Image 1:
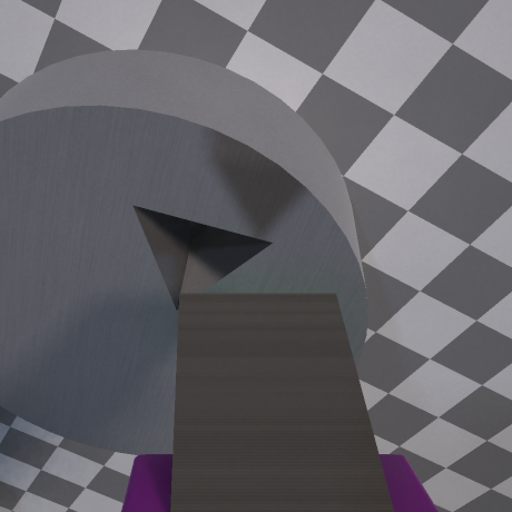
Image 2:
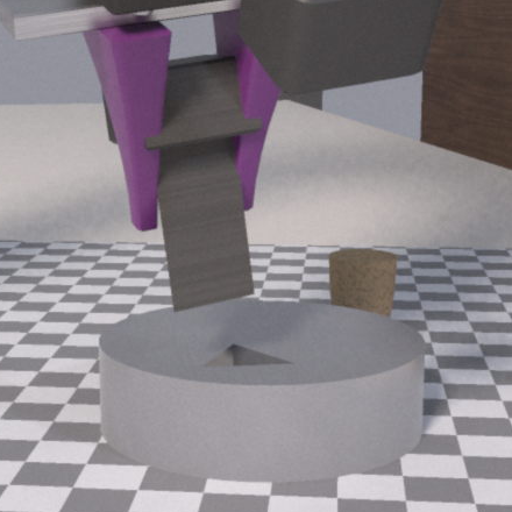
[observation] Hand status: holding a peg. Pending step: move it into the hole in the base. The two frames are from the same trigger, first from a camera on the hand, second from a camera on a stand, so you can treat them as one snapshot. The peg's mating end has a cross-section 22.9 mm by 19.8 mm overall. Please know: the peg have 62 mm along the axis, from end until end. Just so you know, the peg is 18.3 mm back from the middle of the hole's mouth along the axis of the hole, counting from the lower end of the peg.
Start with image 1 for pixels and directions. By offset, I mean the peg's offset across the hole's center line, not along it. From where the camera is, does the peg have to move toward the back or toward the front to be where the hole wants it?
back
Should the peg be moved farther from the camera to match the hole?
Yes
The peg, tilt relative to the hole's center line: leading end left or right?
left
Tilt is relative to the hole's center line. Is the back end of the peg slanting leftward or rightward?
It slants rightward.
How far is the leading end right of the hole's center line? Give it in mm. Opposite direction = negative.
+11.7
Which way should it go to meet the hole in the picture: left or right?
Left
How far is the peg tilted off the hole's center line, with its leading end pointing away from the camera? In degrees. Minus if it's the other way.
-1
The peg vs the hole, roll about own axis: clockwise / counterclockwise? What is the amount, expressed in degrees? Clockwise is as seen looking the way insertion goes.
13 degrees counterclockwise
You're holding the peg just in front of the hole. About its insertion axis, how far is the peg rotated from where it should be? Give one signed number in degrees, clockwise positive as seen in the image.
-13°
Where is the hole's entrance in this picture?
(193, 255)
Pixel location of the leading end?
(255, 324)
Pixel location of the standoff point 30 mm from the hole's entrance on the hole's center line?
(165, 392)
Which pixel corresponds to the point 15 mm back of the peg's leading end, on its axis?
(264, 412)
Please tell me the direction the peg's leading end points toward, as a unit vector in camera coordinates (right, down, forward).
[0.00, -0.56, 0.83]
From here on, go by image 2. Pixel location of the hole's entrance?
(242, 357)
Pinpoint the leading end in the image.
(205, 298)
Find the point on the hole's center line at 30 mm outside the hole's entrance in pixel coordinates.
(242, 250)
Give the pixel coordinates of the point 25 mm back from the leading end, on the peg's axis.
(193, 206)
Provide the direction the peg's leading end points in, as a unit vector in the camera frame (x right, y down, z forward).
[0.13, 0.97, 0.22]
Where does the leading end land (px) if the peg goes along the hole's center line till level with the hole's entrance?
(205, 365)
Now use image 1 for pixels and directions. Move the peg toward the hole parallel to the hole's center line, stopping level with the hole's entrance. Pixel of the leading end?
(259, 248)
